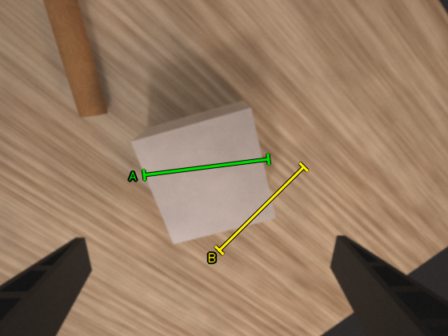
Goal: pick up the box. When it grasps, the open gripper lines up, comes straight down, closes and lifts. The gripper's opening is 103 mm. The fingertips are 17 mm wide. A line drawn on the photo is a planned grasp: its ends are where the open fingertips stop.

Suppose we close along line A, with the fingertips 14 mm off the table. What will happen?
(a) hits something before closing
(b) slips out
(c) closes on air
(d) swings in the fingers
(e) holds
e
